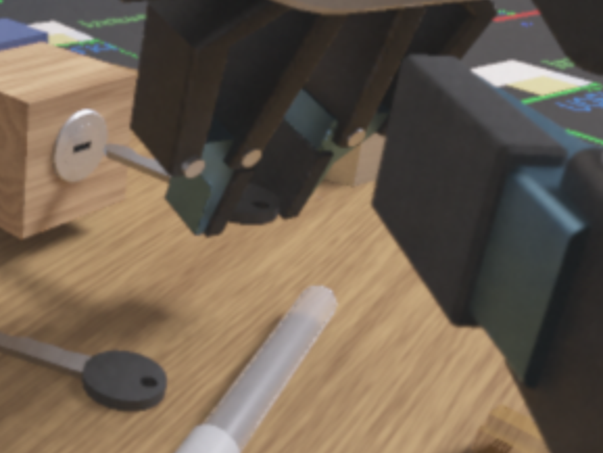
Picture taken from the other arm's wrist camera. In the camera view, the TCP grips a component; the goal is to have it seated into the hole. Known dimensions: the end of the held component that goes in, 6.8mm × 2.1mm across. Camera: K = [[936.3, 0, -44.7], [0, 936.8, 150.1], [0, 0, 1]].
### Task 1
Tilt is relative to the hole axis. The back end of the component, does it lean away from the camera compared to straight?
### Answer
Yes

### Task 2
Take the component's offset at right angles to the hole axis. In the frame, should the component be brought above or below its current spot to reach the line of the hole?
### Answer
Below

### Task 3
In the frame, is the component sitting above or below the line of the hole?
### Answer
Above

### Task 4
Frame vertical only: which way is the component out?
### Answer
Toward the top

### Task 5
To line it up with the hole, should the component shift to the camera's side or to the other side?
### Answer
the camera's side

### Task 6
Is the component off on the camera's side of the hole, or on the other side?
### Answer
the other side

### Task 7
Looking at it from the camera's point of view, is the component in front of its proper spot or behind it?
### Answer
behind
